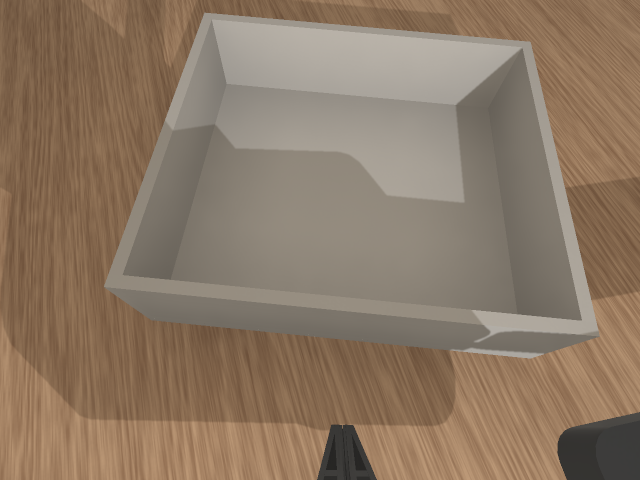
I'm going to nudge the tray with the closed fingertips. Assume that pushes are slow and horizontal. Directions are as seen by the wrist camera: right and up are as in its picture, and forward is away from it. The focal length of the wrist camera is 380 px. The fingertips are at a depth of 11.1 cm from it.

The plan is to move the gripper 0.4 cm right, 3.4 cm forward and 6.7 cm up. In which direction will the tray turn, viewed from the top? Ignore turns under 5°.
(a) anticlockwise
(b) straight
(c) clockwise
b

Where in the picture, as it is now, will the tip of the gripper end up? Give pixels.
(346, 222)

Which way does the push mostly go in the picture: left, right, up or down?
up

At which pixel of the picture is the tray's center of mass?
(352, 180)

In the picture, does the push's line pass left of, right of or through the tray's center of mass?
Through it

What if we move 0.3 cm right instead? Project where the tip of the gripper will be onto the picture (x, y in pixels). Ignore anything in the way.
(349, 446)
